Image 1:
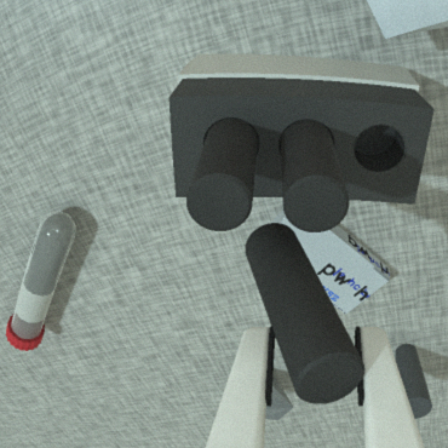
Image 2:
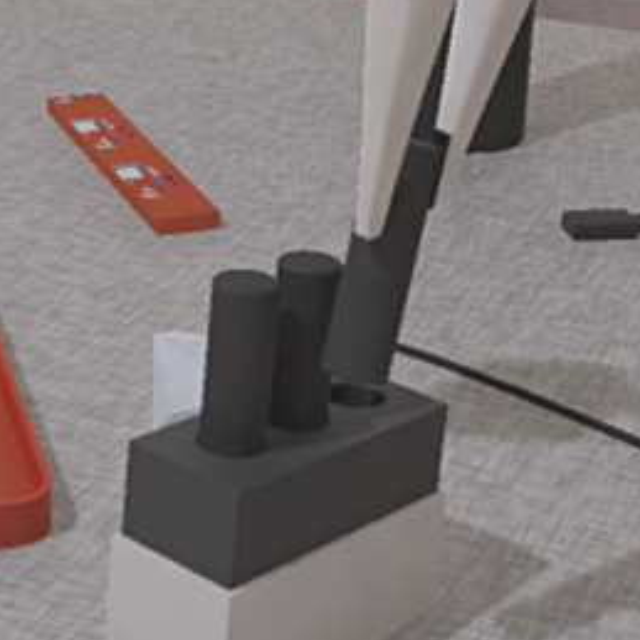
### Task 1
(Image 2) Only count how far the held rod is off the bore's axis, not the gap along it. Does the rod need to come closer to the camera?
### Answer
No.

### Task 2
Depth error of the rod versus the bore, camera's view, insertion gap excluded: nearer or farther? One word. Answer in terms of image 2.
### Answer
nearer

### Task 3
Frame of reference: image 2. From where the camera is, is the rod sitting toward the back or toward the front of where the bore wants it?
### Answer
front

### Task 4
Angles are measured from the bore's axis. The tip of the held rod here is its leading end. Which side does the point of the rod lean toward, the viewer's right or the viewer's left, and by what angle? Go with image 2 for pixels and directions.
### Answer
The viewer's left, 7°

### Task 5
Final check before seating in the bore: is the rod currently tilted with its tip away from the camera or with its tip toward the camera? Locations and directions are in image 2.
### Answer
It is tilted with its tip 11° toward the camera.

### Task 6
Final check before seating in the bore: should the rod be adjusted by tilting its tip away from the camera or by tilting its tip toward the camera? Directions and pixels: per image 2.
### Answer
It should be adjusted by tilting its tip 11° away from the camera.
